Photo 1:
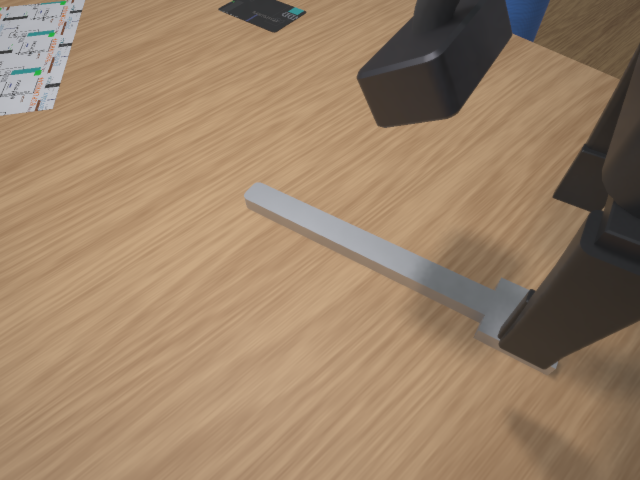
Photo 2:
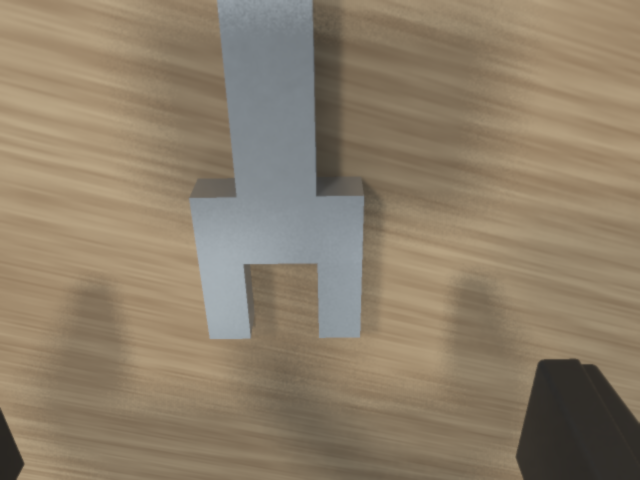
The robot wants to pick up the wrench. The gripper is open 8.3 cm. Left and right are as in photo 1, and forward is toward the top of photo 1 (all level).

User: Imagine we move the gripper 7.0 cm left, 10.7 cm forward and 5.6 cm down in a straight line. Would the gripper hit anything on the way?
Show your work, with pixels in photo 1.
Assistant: Path of the gripper's tip: (553, 265) to (374, 183)
Height above the table: 6.0 cm to 0.4 cm
After 12.3 cm, a finger hits the wrench at (340, 230).
Answer: Yes.
